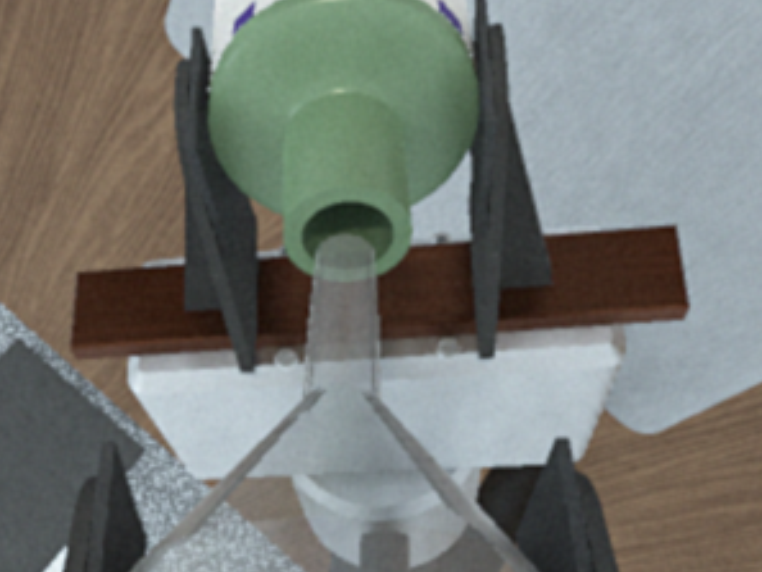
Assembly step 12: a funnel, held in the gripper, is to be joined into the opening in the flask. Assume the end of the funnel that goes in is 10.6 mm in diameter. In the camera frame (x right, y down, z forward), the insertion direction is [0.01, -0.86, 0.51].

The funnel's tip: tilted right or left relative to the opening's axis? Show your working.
Tip at (345, 256)
30 mm back along its center line: (341, 428)
If it were straight, that would be at (352, 428)
The difference has a component of 11.0 px left
At about 7.83 px/mm, that's 11.0 / 7.83 = 1.4 mm
Its rear end leans asin(1.4 / 30) = 3° that way, so its tip points right
Answer: Right

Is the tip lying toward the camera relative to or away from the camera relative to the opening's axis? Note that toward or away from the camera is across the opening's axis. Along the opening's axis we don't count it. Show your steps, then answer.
Tip at (345, 256), opening at (347, 236)
Gap along the axis ≈ 1.9 mm
Pushed straight in, it lands at (345, 246)
Its miss has a component of 9.8 px away from the camera
Scale that way ≈ 5.06 px/mm
Offset = 9.8 / 5.06 = 1.9 mm
Answer: Away

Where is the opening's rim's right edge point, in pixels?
(394, 234)

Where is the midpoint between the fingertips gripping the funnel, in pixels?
(331, 491)

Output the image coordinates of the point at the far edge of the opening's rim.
(348, 269)

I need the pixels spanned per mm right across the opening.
7.0

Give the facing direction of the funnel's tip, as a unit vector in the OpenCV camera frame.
[0.06, -0.86, 0.51]
